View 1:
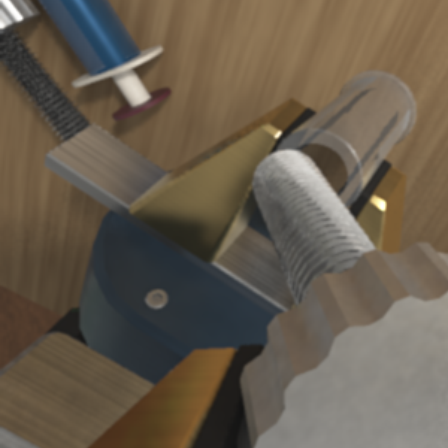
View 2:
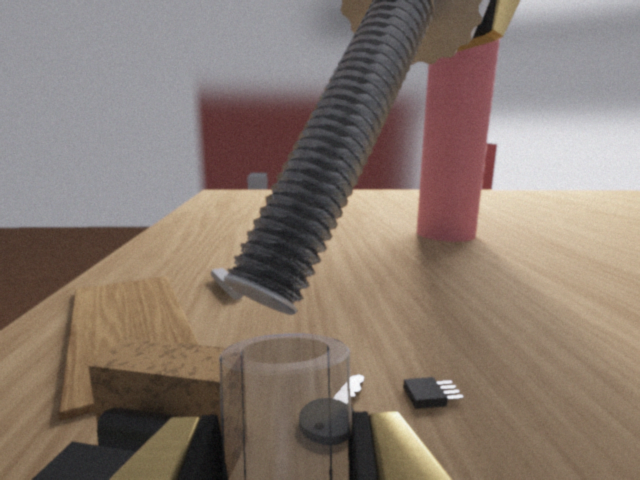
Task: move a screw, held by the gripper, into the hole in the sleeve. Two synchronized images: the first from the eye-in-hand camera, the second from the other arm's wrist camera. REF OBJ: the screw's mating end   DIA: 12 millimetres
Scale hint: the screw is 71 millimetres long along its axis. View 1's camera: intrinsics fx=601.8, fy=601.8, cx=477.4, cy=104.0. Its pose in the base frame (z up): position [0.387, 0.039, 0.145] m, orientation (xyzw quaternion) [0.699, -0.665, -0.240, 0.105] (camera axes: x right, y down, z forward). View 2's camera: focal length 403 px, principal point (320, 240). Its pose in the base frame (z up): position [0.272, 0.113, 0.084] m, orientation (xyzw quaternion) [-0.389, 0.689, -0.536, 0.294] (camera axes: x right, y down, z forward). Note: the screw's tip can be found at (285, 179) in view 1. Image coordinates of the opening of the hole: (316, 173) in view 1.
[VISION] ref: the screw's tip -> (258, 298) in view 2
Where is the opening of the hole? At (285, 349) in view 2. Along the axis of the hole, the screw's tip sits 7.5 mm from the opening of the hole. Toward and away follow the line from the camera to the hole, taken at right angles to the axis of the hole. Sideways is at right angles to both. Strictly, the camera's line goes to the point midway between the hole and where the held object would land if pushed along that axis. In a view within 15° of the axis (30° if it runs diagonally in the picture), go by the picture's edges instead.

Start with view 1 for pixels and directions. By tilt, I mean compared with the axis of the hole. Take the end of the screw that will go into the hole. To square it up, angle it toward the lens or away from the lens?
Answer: Toward the lens
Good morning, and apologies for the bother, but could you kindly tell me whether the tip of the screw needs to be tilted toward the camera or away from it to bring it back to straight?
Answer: Toward
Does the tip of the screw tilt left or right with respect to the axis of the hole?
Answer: Left
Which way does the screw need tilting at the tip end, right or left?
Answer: Right
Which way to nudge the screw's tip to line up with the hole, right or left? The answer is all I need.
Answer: Right
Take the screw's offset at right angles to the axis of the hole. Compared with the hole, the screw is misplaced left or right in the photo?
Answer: Left
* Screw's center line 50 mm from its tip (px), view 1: (359, 318)
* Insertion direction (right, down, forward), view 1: [0.10, -0.27, 0.96]
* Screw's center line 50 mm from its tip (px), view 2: (383, 48)
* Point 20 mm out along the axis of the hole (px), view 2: (281, 210)
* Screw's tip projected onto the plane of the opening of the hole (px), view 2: (260, 350)
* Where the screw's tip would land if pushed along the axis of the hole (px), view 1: (300, 164)
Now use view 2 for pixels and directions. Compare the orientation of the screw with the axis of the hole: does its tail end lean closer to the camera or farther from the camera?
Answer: Farther
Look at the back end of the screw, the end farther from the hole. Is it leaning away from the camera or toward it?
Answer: Away
